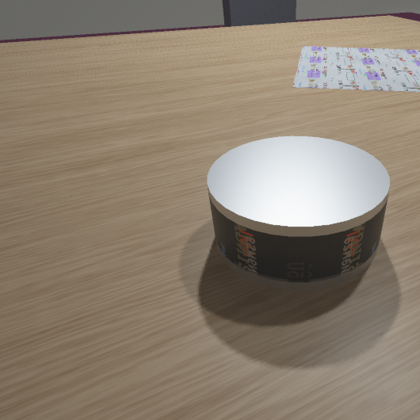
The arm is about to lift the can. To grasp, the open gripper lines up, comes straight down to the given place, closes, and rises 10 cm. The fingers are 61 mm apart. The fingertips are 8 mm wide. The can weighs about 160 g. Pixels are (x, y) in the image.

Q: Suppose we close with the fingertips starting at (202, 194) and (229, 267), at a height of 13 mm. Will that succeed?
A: No
